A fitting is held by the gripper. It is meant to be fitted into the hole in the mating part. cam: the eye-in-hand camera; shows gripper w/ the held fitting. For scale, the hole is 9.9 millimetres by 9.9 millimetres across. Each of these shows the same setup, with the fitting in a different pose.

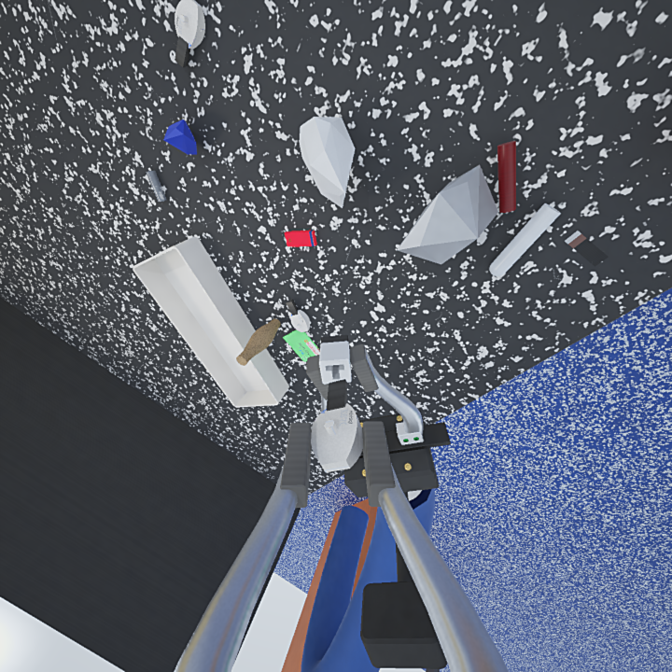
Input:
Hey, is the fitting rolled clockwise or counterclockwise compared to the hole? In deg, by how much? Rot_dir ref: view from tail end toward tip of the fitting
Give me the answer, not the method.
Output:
Counterclockwise, 13.6°
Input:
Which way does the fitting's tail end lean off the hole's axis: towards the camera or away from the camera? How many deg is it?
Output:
0.0°
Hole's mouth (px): (335, 372)
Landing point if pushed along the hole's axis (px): (340, 376)
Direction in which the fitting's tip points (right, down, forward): [0.05, -0.54, 0.84]

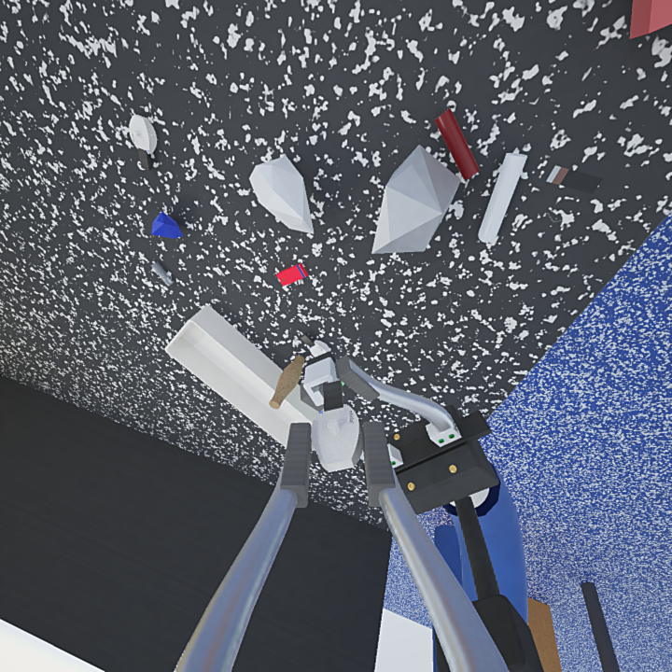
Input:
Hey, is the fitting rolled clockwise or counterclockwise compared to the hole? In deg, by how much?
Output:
Clockwise, 12.1°
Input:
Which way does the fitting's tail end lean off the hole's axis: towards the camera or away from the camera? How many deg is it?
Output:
Away, 2.7°
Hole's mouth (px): (323, 391)
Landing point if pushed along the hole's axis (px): (333, 387)
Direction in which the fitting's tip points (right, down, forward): [-0.05, -0.52, 0.85]

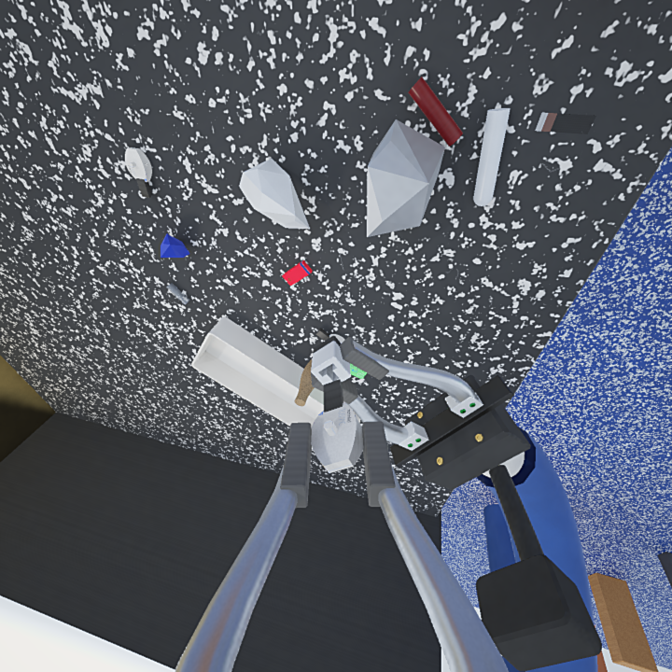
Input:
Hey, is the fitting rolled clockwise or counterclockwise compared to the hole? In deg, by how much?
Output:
Clockwise, 12.8°
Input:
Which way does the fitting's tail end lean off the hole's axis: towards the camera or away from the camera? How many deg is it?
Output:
Away, 3.4°
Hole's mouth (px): (331, 373)
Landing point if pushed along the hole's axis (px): (335, 378)
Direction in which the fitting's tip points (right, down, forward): [-0.03, -0.53, 0.85]

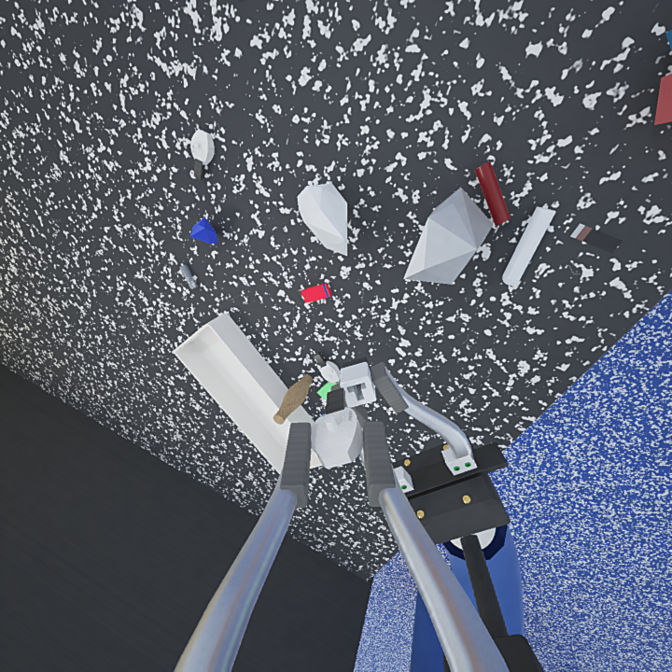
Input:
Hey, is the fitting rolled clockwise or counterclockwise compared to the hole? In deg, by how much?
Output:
Counterclockwise, 1.2°
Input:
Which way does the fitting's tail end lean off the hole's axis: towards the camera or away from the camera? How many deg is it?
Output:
Towards, 0.6°
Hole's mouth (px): (358, 392)
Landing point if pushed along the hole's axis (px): (338, 393)
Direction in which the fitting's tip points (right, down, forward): [0.02, -0.35, 0.93]

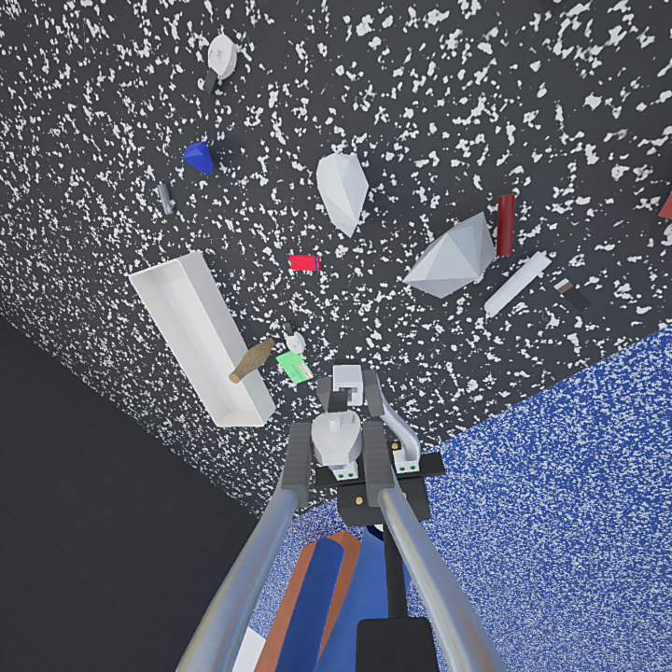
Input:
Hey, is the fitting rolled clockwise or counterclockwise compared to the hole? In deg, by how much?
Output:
Counterclockwise, 6.3°
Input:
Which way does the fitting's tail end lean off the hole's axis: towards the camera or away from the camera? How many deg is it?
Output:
Towards, 9.4°
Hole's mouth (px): (348, 394)
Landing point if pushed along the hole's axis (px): (339, 392)
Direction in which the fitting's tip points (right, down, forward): [0.05, -0.33, 0.94]

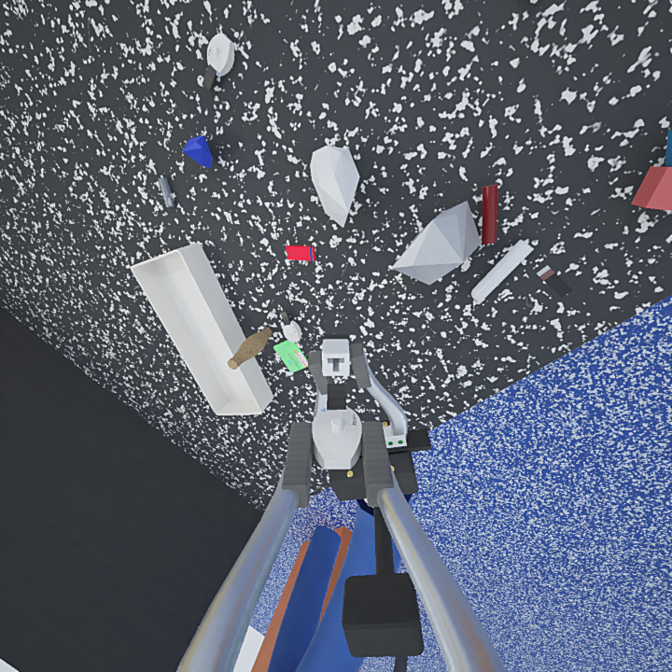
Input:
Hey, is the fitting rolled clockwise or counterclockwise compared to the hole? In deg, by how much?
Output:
0.0°
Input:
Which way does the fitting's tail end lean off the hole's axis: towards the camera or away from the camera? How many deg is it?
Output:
0.0°
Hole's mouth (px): (335, 365)
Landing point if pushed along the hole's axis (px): (335, 365)
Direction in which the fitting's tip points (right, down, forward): [0.00, -0.47, 0.88]

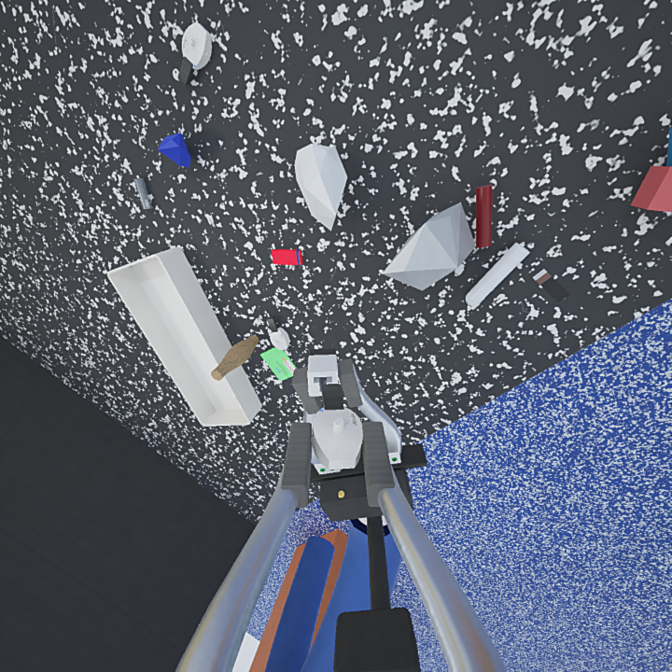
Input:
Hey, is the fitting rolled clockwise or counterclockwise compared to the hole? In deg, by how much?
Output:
Clockwise, 4.1°
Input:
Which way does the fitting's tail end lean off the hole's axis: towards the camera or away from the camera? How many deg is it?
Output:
Away, 0.1°
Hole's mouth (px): (323, 384)
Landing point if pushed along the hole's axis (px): (329, 384)
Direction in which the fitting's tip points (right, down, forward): [-0.12, -0.47, 0.87]
